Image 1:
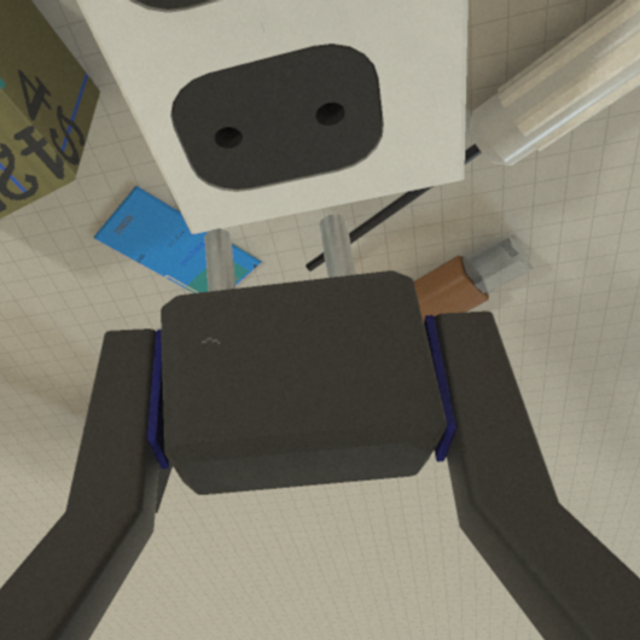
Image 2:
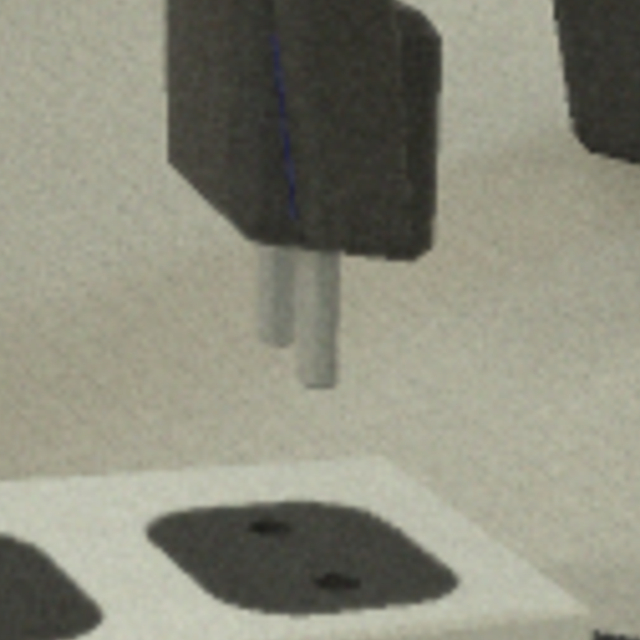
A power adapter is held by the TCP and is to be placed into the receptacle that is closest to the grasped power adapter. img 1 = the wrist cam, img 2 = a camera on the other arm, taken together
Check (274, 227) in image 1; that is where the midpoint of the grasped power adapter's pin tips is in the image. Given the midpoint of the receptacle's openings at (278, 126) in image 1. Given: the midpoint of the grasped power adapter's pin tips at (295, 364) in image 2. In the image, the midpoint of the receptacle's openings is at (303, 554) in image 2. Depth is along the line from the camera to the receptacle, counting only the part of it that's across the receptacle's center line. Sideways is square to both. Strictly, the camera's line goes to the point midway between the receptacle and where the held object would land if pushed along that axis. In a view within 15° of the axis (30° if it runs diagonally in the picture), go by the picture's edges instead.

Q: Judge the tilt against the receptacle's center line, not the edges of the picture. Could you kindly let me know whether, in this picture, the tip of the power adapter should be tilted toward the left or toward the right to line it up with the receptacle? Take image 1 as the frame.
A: The tip should be tilted toward the right.

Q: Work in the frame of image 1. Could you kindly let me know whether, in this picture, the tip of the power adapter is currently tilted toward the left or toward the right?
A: The tip is tilted toward the left.

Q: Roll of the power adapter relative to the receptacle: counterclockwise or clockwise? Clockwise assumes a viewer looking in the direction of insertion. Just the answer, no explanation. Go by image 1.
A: clockwise

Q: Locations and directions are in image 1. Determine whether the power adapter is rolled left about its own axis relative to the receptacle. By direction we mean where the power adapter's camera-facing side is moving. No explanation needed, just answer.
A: no

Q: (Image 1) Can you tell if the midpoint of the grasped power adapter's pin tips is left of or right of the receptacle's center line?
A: left

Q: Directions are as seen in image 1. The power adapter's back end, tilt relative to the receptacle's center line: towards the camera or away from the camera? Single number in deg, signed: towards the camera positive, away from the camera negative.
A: -5

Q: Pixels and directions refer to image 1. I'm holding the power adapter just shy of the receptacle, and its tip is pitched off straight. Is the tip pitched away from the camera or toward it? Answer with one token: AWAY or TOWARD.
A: TOWARD
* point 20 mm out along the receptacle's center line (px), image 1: (285, 208)
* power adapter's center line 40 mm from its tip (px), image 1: (304, 463)
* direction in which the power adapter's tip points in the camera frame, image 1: [-0.06, -0.88, 0.46]
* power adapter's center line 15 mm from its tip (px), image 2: (297, 228)
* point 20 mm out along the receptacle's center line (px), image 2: (292, 390)
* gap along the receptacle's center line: 23.7 mm
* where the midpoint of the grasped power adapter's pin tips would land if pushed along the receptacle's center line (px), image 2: (308, 561)
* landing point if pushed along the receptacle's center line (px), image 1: (266, 127)
